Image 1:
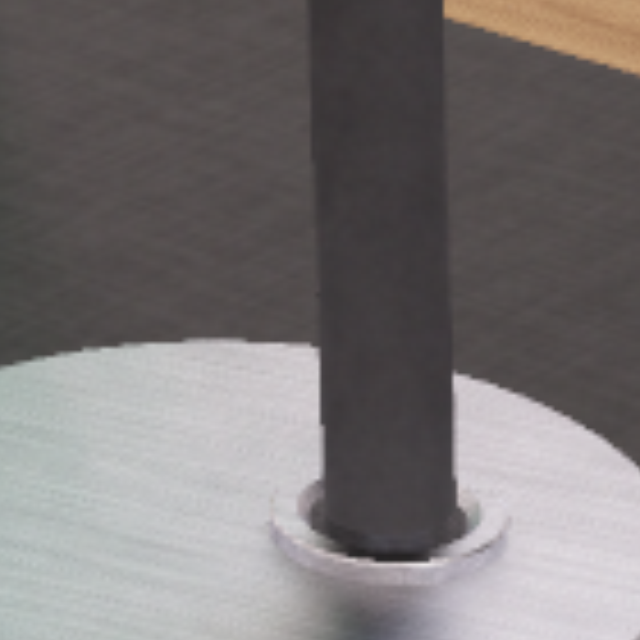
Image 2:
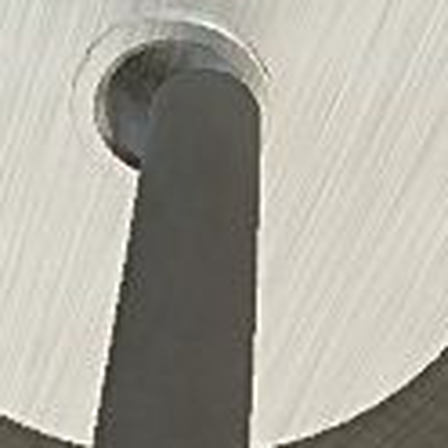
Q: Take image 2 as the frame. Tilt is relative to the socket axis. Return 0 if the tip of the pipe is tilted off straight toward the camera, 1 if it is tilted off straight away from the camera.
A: 0
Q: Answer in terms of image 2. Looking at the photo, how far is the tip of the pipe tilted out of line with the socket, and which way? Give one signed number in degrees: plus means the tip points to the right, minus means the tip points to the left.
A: 4°
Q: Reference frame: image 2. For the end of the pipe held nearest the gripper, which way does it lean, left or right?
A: left
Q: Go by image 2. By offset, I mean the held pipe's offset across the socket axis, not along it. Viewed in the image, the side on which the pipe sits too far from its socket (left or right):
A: Right
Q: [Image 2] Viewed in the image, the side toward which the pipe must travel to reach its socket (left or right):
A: Left
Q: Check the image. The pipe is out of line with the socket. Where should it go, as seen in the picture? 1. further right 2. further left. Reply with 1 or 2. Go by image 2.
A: 2
